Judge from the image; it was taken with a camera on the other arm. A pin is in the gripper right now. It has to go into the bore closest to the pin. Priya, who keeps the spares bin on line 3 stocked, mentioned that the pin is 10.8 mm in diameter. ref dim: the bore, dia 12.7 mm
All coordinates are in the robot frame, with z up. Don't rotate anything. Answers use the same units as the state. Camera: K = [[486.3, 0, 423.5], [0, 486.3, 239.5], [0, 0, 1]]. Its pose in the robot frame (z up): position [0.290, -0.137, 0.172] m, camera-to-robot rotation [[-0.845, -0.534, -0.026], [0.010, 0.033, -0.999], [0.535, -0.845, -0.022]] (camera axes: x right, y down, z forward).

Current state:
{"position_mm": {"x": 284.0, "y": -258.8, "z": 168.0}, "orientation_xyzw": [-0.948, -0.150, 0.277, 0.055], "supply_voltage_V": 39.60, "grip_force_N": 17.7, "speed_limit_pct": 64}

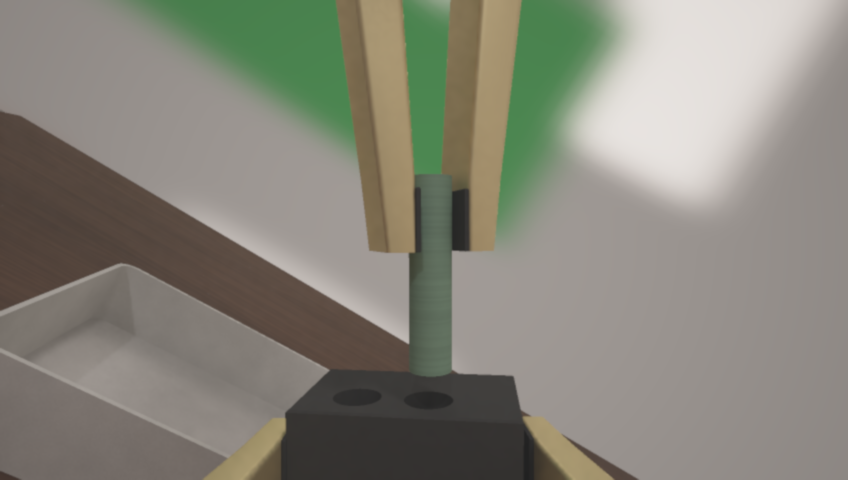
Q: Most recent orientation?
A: [-0.948, -0.150, 0.277, 0.055]
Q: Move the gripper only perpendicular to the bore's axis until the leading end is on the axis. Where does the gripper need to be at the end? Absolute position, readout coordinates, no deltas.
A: {"x": 284.4, "y": -260.4, "z": 167.8}
